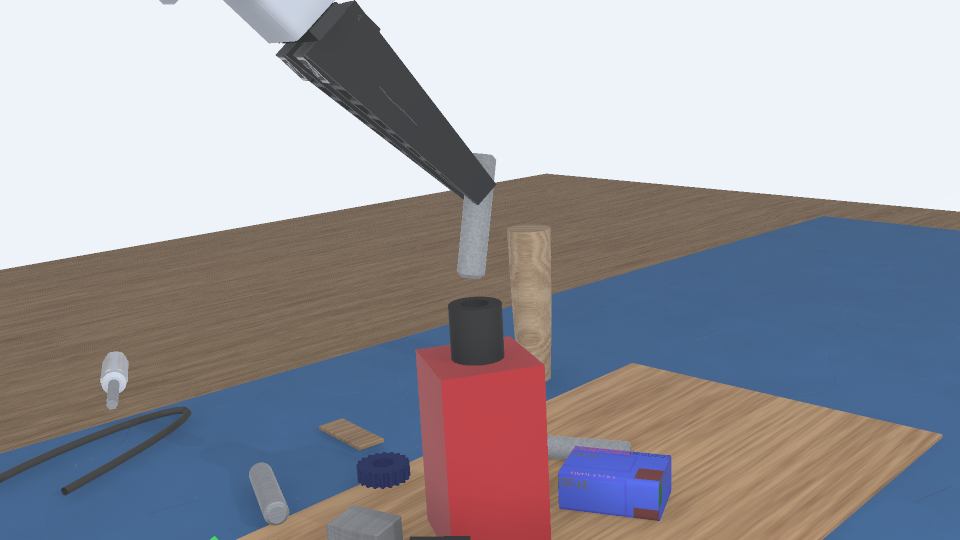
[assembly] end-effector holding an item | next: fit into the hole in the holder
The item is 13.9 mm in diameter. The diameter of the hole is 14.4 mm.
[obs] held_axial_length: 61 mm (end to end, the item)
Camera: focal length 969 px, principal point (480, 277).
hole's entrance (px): (474, 303)
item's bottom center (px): (470, 276)
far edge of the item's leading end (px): (470, 275)
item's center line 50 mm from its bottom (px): (480, 175)
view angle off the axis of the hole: 75 degrees
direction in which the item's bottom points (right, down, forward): [-0.10, 0.98, 0.17]
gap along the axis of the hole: 13.4 mm
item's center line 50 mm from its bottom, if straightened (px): (465, 176)
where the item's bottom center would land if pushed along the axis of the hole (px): (472, 302)

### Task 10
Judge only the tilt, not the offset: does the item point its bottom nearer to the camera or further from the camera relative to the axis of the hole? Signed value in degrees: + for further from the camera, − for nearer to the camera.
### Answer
-3

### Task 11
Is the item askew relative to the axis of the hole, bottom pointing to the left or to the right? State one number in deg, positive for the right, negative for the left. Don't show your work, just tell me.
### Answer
-9
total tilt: 9 degrees
